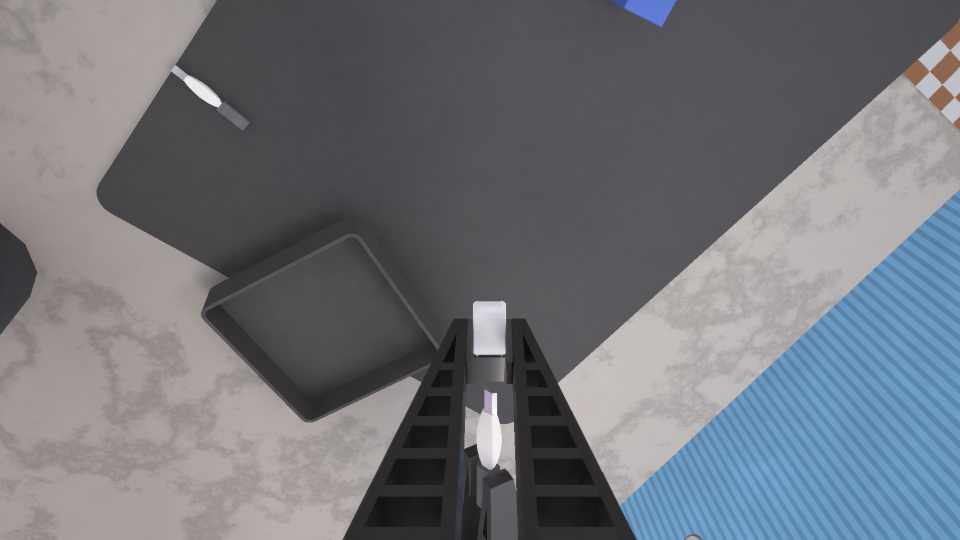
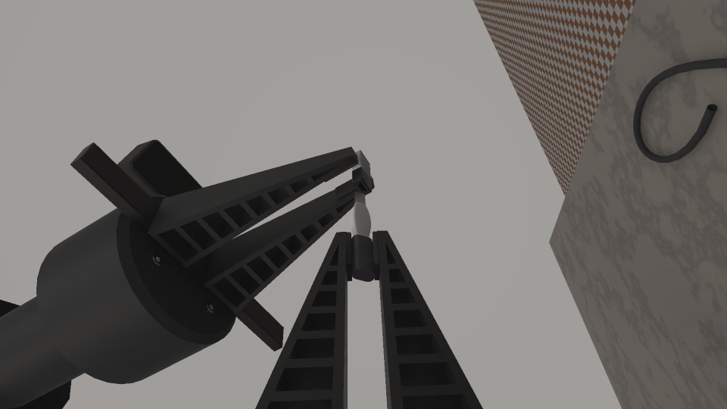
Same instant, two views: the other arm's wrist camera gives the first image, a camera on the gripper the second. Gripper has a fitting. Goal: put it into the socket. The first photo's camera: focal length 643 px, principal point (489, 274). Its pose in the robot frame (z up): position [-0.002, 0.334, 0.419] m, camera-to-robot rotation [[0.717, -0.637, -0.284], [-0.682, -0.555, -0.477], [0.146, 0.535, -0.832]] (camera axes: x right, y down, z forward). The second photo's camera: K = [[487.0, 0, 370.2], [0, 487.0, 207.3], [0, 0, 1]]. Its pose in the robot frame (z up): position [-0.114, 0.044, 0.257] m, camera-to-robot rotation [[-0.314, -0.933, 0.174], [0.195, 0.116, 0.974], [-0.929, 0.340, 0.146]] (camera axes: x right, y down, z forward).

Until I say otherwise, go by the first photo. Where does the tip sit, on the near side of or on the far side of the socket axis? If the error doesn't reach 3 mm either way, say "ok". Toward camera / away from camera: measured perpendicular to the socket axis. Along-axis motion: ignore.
ok

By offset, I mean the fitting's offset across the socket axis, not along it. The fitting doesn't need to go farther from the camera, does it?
Yes, it does.

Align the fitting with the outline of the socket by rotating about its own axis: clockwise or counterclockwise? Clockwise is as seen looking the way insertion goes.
clockwise

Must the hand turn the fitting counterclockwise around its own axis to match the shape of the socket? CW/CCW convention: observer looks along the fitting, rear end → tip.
no

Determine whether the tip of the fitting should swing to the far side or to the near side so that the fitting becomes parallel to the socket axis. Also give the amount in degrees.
far side, 1°

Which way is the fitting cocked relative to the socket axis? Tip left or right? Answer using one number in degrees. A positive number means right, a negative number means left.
1
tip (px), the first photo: (489, 390)
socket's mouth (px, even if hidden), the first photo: (489, 377)
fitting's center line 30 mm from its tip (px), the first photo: (488, 467)
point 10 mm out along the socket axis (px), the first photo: (489, 404)
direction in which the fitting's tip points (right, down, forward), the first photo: [0.01, -0.86, -0.51]
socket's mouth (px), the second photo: (362, 187)
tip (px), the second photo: (359, 193)
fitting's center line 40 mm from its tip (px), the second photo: (362, 261)
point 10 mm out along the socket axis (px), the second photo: (362, 201)
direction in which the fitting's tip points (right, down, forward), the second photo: [-0.05, -0.58, 0.81]
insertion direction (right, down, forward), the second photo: [-0.03, -0.58, 0.81]
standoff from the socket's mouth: 3.6 mm
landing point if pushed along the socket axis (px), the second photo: (359, 188)
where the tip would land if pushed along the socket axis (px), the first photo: (489, 380)
